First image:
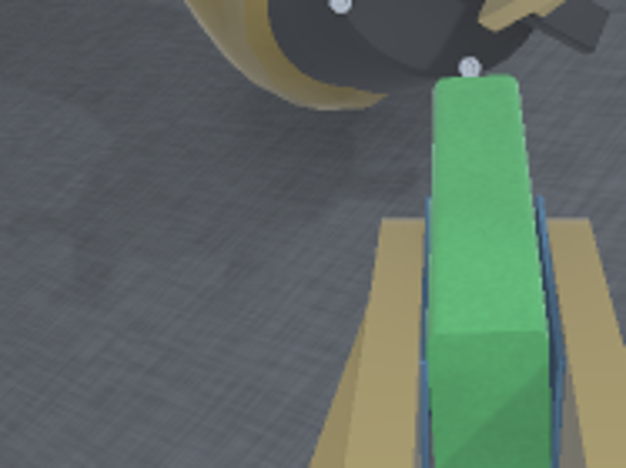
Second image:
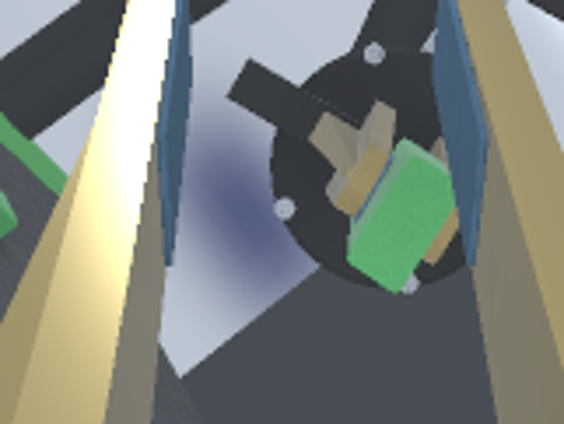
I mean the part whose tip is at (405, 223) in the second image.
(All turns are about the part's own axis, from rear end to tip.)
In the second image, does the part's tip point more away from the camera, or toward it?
Toward

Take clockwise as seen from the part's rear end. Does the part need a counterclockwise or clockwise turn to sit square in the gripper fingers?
Clockwise

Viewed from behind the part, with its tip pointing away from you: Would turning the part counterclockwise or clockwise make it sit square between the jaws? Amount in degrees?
3° clockwise

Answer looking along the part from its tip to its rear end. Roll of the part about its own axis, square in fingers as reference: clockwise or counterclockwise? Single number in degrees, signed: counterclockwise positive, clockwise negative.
-3
